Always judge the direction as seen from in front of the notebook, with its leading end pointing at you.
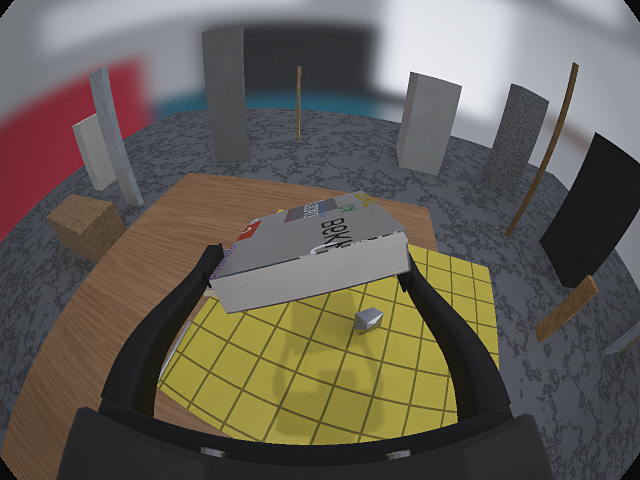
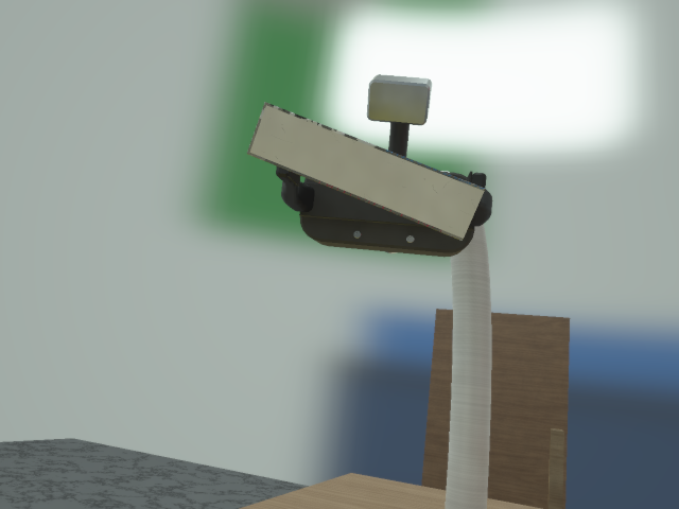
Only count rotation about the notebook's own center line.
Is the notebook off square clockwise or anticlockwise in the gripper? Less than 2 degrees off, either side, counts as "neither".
clockwise
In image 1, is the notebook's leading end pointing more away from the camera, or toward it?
away
